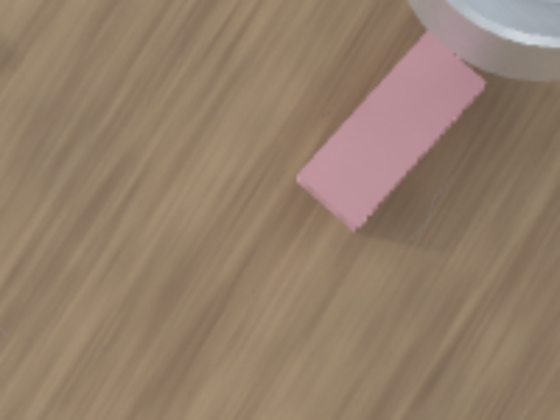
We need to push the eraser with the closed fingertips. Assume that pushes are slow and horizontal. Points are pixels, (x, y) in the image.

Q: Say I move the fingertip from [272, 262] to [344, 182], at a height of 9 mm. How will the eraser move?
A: It slides along with almost no turn.
